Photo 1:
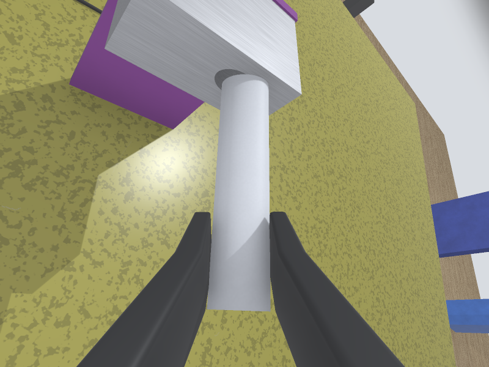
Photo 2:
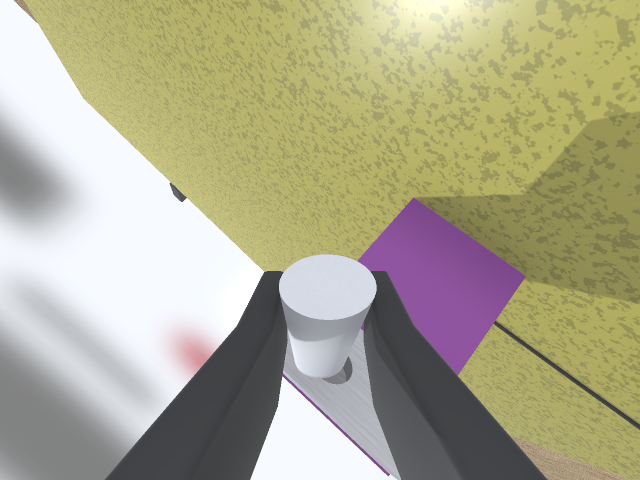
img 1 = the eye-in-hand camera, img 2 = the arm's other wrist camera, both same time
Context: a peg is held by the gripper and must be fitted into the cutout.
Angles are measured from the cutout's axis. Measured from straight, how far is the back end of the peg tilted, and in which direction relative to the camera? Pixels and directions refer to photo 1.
2°, away from the camera
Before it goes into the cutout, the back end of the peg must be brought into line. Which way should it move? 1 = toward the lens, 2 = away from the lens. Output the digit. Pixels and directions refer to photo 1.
1
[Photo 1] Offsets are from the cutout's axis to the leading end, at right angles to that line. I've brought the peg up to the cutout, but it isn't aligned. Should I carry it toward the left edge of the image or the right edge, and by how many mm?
The left edge, 4 mm
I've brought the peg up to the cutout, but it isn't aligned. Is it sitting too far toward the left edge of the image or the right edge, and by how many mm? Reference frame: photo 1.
The right edge, 4 mm
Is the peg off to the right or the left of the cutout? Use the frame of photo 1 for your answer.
It's off to the right.
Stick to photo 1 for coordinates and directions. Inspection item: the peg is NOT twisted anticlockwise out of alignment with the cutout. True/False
False
